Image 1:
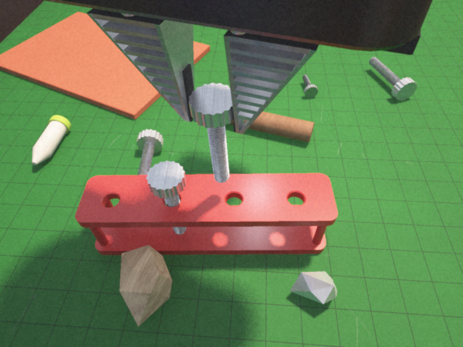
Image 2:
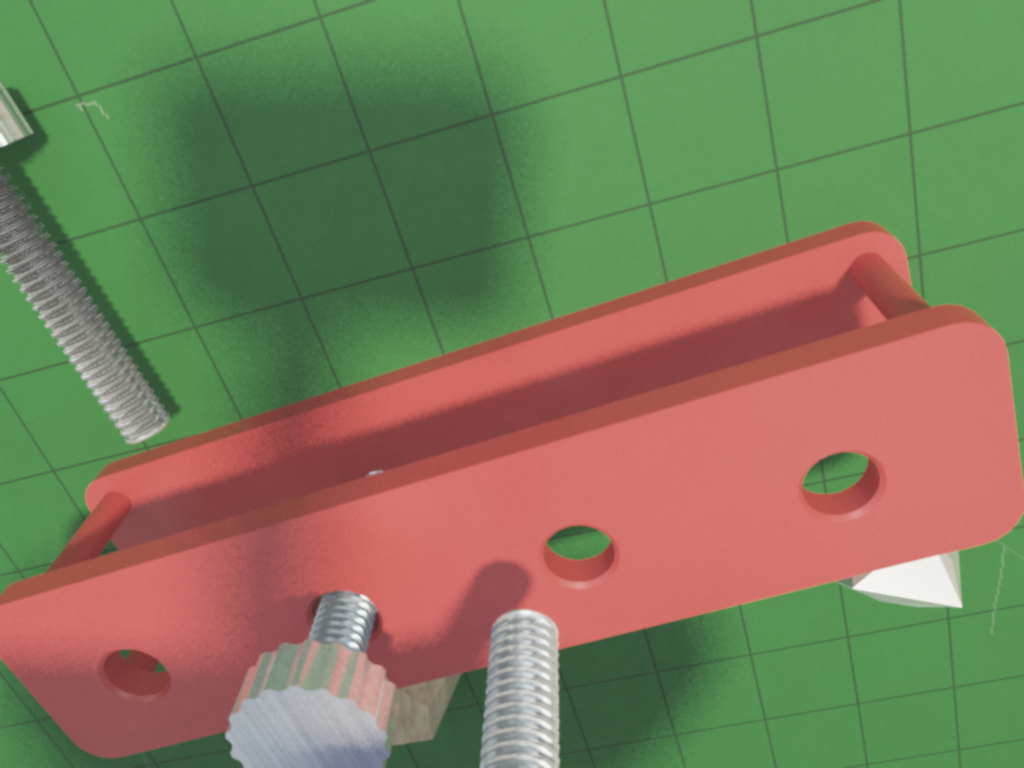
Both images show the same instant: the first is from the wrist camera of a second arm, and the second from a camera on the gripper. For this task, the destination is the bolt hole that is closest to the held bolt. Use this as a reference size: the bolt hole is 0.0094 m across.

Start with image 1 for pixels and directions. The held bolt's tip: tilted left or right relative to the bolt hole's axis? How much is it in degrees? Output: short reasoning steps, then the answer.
Tip at (221, 177)
50 mm back along its center line: (213, 103)
If it were straight, that would be at (216, 98)
The difference has a component of 3.3 px left
At about 2.49 px/mm, that's 3.3 / 2.49 = 1.3 mm
Its back end leans asin(1.3 / 50) = 1° that way, so its tip points right
Answer: 1° right
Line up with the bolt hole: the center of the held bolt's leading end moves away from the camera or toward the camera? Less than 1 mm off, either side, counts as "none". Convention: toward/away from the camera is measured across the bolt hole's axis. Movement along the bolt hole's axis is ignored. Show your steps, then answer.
Image 1: tip at (221, 177), bolt hole at (233, 198)
Image 2: tip at (524, 631), bolt hole at (579, 557)
Let g be the gap along the axis, d the offset away from image 1's camera, and s the offset to the right in image 1
s ≈ -5.9 mm
In image 1 it looks 11.2 mm out along the axis: 0.59 g + 0.81 d + 0.02 s = 11.2
In image 2 it looks 8.2 mm out along the axis: 0.63 g - 0.73 d - 0.25 s = 8.2
Solving: g = 14.6 mm, d = 3.4 mm
Answer: Toward
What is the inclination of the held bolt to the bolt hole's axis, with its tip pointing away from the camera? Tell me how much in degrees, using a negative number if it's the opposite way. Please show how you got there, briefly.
If it were straight, the held bolt would be seen about 40° from end-on
It's seen about 37° from end-on
Its back end leans 40 - 37 = 3° toward the camera, so its tip points away from the camera
Answer: 3
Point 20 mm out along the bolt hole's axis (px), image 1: (233, 175)
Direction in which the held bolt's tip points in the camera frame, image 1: [0.05, 0.61, 0.79]
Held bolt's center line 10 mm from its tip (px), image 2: (521, 703)
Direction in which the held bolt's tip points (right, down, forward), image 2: [0.04, -0.53, 0.85]
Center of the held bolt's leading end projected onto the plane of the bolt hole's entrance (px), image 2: (527, 551)
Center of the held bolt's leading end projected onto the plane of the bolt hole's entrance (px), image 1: (223, 194)
